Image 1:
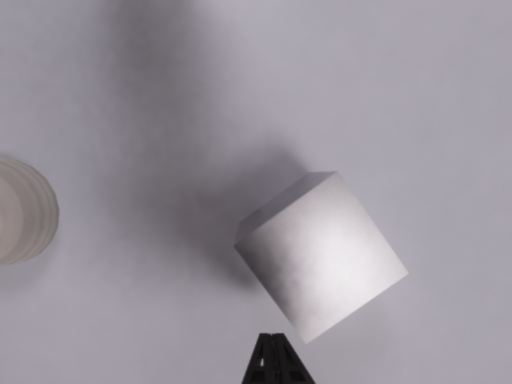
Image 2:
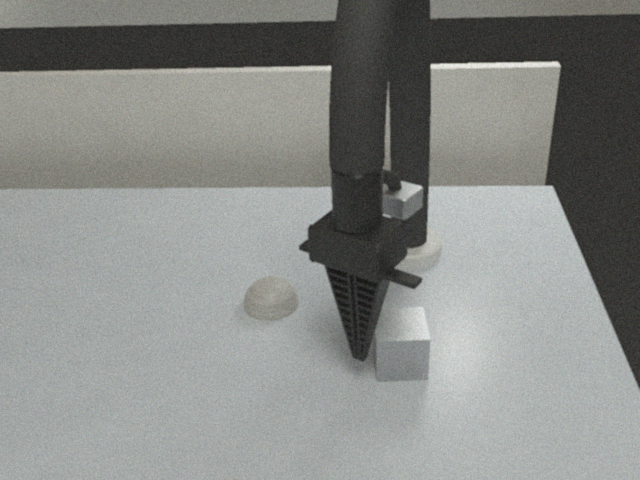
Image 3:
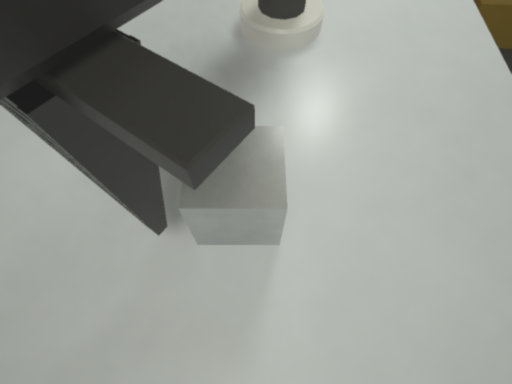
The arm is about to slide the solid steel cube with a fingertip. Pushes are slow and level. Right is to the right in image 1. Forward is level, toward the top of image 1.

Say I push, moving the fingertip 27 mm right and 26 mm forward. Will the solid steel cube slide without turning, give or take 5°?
No.

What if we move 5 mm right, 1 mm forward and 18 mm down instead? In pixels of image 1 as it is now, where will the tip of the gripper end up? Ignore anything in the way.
[277, 317]

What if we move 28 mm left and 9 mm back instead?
[218, 355]

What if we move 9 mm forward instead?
[271, 322]

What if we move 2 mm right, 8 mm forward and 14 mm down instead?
[272, 310]
